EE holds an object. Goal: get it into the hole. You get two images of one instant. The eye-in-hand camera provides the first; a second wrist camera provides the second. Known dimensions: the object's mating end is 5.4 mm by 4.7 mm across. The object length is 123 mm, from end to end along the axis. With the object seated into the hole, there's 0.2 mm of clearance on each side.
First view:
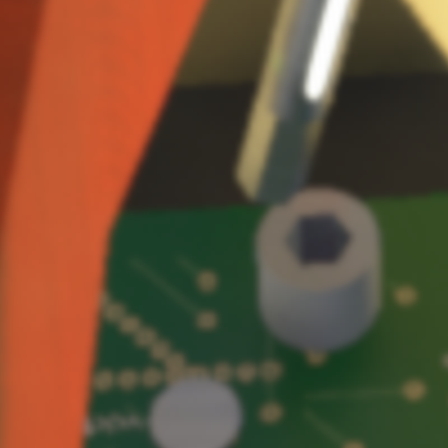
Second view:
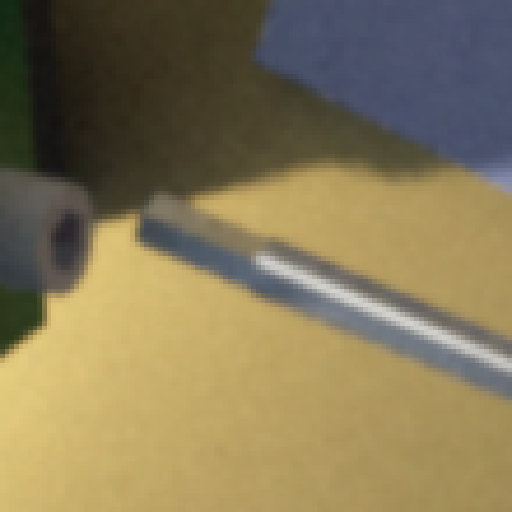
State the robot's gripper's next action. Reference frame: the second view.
Swing the object's rear end 10.9 degrees up in the image and 5.5 degrees towards the camera, pivoting on its tip. Twist it 3.9 degrees counterclockwise, as seen from its rear end. Shift the object 3.4 mm down in the image and 1.6 mm away from the camera. Then guide it straight in.
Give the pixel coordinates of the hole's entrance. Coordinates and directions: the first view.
[318, 239]
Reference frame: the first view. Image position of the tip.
[270, 183]
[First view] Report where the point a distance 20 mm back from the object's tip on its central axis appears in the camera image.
[318, 5]
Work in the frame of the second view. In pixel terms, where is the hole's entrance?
[67, 240]
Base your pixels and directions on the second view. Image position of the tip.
[147, 218]
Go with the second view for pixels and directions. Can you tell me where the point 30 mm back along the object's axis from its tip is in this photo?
[481, 359]
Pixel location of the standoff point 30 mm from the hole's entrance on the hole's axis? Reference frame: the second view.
[412, 318]
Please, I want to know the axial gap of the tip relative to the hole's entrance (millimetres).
7.0 mm
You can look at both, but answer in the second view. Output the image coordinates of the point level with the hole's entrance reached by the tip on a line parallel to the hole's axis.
[64, 199]
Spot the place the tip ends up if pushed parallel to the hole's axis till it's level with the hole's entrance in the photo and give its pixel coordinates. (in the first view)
[272, 241]
